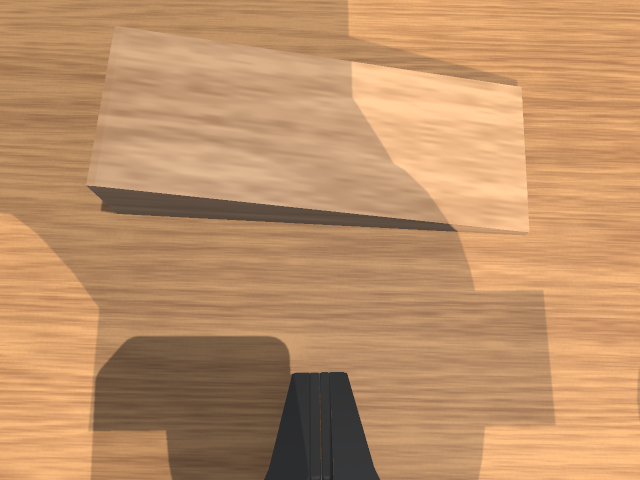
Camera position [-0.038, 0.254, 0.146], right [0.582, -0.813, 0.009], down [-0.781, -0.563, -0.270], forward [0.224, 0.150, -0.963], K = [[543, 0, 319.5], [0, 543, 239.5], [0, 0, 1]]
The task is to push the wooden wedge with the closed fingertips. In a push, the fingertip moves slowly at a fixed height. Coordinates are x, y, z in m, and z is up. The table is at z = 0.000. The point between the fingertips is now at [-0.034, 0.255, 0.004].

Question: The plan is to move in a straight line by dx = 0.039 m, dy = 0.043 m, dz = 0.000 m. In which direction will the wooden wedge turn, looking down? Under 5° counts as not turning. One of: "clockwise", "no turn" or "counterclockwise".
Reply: no turn
